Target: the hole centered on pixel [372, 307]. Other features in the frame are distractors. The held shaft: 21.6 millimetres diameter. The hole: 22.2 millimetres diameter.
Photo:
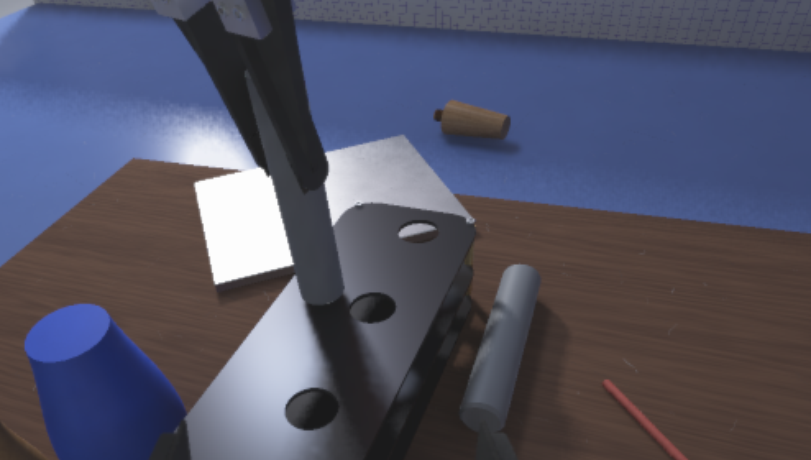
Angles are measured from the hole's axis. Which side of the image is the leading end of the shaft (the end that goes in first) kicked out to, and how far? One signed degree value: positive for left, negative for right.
-3°

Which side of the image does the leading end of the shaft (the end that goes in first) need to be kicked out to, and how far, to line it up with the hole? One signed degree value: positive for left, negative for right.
3°

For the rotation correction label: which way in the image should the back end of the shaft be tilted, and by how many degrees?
Right, 3°

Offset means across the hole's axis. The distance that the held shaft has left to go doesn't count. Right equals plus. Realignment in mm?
22.7 mm

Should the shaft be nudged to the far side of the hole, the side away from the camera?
No
